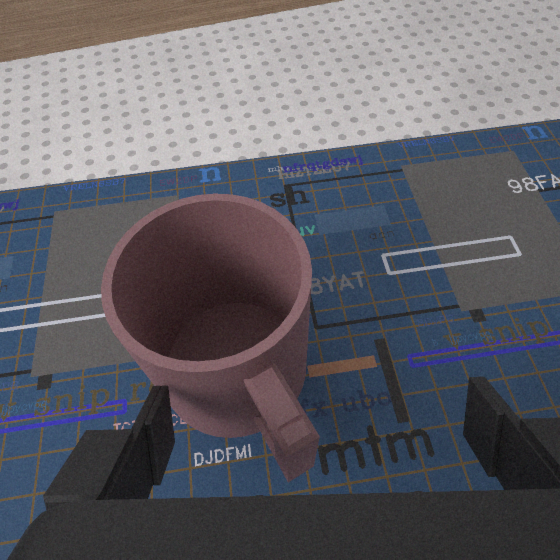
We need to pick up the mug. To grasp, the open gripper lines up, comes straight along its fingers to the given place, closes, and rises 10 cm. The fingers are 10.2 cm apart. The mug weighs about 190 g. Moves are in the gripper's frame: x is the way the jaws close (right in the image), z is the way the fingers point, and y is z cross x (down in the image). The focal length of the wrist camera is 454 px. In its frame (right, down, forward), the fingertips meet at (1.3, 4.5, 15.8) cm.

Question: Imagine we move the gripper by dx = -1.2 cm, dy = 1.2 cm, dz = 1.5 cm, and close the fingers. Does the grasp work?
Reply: Yes.

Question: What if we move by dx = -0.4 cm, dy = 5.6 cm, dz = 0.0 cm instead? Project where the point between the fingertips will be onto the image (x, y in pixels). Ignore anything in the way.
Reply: (309, 536)

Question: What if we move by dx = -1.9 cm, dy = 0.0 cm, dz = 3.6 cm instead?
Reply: (265, 362)

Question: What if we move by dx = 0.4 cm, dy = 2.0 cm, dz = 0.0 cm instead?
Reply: (329, 456)
